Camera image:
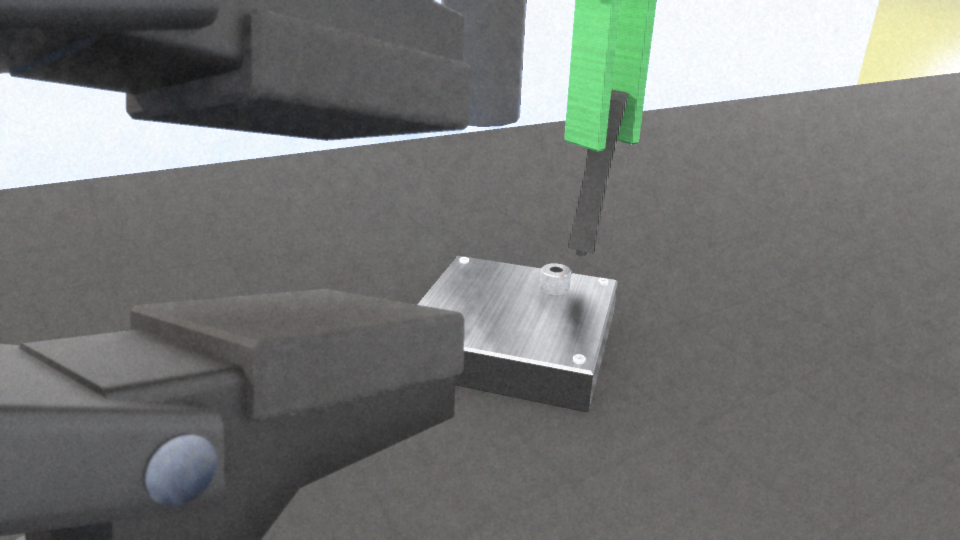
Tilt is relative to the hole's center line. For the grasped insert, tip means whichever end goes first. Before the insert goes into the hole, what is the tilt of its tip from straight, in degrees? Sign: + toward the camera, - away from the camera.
-6.2°
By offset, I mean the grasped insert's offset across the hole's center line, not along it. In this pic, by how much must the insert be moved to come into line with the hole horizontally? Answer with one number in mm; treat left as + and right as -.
+9.1 mm
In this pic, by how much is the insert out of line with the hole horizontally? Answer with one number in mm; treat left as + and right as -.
-9.1 mm
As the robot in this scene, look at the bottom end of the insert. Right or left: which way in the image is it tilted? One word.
left
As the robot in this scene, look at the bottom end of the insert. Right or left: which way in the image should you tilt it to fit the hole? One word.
right
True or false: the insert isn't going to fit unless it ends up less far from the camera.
True
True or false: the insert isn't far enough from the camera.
False
